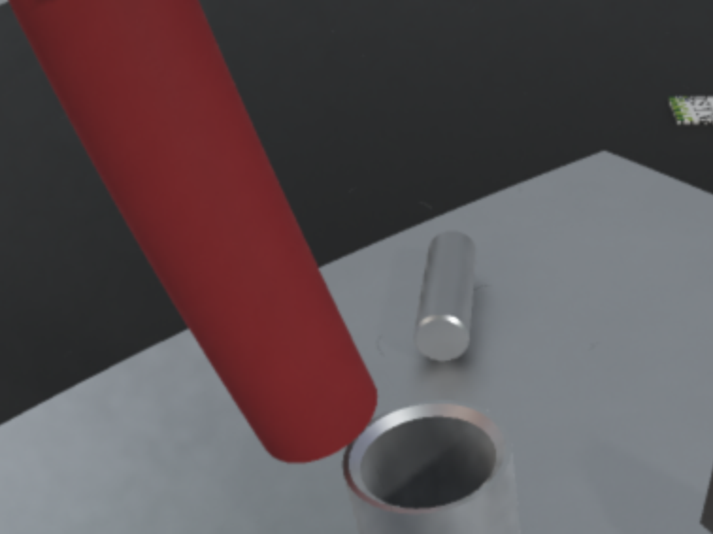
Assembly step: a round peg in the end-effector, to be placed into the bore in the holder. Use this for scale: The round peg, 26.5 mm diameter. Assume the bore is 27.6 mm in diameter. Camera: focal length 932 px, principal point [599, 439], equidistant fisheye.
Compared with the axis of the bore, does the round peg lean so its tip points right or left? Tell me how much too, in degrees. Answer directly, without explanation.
Right, 12 degrees
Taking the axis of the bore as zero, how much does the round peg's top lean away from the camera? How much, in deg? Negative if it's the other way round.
-4
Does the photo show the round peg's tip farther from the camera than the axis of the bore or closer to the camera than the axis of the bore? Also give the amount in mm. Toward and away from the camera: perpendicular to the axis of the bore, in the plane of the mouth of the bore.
Farther, 14.7 mm
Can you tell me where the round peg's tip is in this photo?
[318, 413]
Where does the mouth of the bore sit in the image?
[426, 452]
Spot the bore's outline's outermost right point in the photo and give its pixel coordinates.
[493, 437]
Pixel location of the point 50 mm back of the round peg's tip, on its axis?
[212, 219]
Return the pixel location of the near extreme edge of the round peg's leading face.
[326, 457]
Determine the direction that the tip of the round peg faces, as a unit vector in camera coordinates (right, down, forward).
[0.18, 0.65, 0.74]
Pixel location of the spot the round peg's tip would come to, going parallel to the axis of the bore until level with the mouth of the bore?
[322, 429]
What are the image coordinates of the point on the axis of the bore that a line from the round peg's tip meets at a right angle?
[423, 436]
